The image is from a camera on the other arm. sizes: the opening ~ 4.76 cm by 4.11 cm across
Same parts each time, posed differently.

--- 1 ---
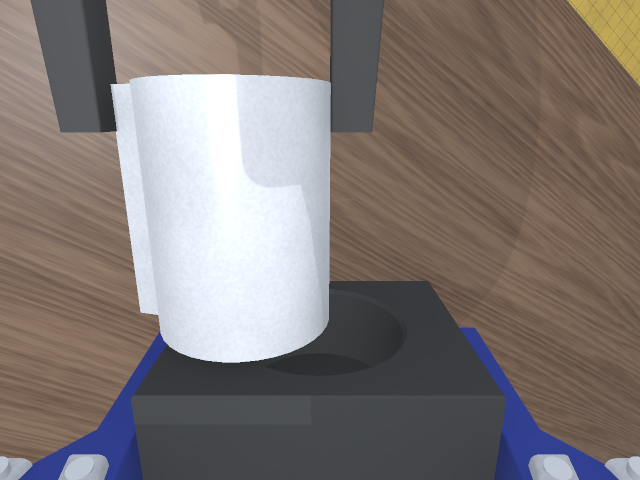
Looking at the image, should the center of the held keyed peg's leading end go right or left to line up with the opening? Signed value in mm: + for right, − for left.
17.6
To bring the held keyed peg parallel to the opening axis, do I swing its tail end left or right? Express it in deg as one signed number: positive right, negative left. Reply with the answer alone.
0
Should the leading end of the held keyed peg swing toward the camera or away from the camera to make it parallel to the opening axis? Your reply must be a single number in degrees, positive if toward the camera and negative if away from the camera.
0
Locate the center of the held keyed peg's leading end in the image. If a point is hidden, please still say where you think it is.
(247, 315)
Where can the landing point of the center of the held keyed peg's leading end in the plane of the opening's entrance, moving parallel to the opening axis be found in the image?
(247, 322)

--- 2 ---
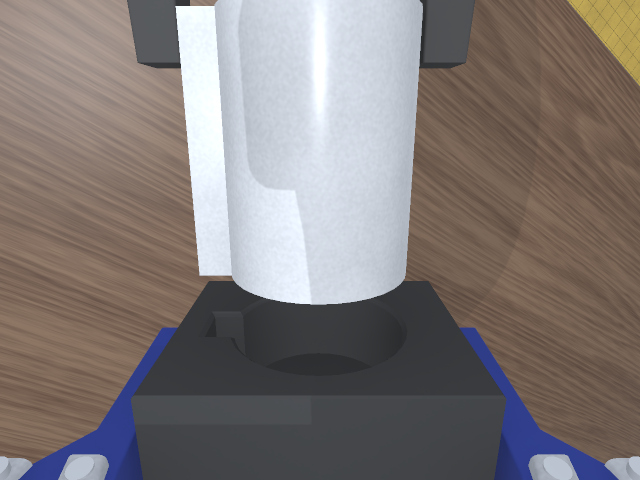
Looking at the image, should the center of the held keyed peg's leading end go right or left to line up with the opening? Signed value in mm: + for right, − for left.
0.0
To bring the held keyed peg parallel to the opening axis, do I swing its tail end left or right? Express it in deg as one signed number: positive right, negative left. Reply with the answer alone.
0
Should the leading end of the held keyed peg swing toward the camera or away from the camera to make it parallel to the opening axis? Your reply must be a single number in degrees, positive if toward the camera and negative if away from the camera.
0
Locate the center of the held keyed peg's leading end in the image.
(318, 267)
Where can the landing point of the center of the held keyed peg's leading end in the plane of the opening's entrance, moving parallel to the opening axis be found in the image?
(318, 323)

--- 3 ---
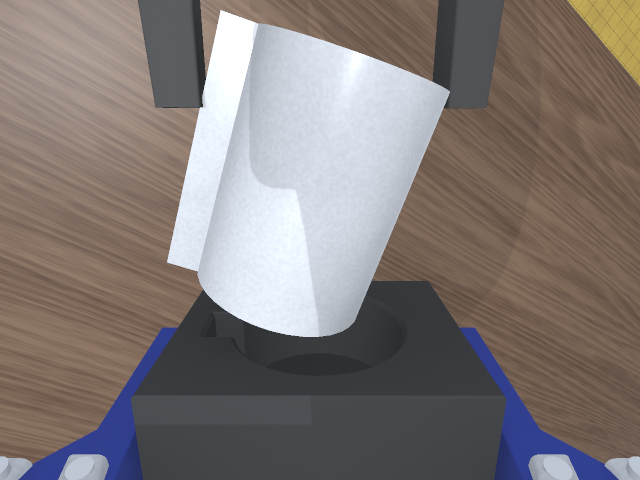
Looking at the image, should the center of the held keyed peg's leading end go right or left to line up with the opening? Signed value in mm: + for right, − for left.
9.3
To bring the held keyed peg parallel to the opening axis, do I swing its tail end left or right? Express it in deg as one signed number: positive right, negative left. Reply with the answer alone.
-18
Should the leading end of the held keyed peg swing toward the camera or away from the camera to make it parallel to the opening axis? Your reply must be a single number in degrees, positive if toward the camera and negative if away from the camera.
5
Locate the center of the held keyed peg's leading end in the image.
(280, 285)
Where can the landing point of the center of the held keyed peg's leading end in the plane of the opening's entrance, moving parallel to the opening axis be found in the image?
(281, 317)

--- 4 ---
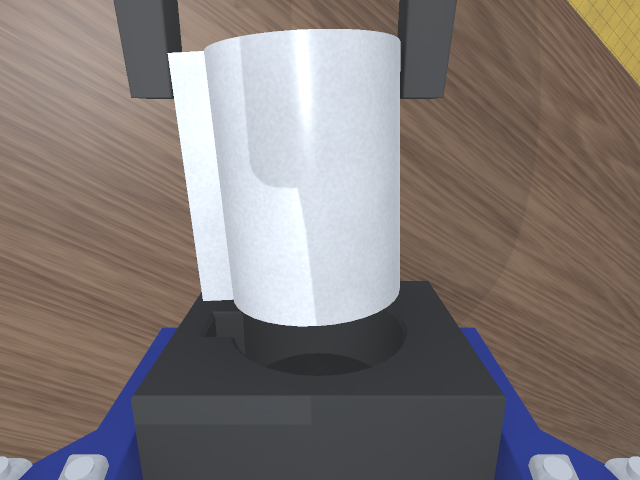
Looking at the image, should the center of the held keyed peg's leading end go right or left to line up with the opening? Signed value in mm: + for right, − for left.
0.6
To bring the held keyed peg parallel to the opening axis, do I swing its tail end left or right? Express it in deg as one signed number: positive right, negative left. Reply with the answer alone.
3
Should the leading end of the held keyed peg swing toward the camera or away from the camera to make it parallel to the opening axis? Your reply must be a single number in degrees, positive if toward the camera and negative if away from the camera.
0
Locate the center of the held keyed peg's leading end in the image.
(316, 286)
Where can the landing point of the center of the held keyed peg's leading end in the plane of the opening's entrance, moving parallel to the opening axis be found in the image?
(316, 318)

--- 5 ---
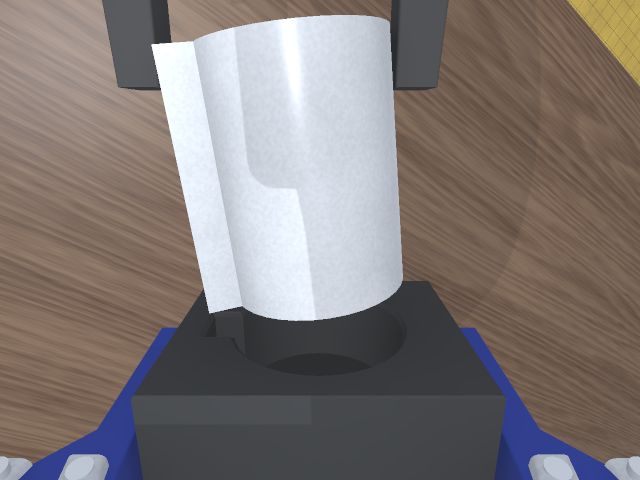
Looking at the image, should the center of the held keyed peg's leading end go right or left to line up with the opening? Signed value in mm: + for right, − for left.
-0.1
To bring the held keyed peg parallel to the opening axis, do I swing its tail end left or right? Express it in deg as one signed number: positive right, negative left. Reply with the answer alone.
6
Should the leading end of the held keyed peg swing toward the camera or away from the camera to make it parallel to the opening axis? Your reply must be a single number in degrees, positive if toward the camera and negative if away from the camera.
1
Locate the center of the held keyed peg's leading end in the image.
(319, 279)
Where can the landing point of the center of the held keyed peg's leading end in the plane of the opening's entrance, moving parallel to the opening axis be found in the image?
(319, 318)

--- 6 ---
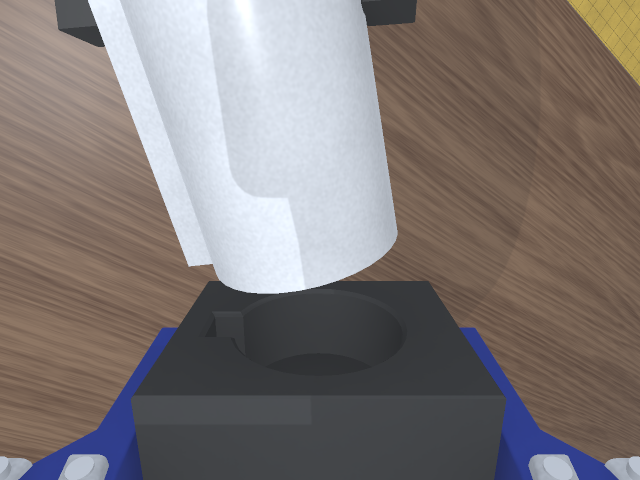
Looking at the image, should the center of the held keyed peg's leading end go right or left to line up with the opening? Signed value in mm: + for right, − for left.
3.0
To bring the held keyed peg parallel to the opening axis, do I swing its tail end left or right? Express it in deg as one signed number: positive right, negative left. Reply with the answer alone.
12
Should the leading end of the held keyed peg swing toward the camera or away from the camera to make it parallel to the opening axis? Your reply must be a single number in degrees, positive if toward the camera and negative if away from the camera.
7
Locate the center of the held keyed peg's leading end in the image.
(305, 243)
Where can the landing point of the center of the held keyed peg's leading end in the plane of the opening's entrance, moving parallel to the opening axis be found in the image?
(306, 332)

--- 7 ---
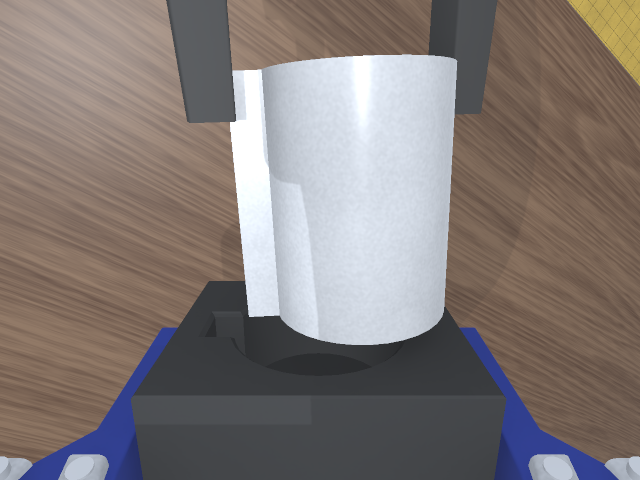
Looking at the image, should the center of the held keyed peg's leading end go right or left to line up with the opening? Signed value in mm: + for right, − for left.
-10.0
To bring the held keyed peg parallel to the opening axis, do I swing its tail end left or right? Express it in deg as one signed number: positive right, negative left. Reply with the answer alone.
2
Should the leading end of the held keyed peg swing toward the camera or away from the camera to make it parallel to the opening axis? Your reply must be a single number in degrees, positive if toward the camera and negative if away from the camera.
0
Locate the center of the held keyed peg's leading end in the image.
(359, 301)
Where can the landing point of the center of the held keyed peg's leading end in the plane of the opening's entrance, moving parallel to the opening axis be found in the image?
(358, 319)

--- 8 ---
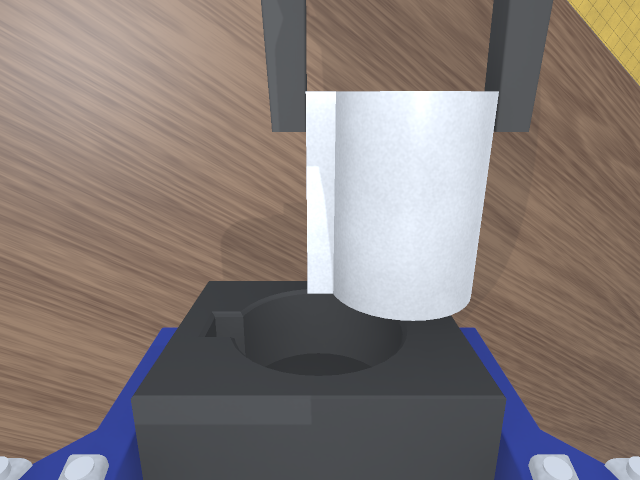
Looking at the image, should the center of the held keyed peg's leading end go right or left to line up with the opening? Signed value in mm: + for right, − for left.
-21.1
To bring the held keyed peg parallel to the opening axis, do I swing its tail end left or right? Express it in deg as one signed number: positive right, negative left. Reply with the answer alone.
0
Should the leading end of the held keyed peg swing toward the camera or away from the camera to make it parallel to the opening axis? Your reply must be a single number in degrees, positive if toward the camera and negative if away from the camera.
3
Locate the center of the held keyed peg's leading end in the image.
(398, 285)
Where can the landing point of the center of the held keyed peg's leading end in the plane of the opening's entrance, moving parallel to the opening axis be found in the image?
(398, 288)
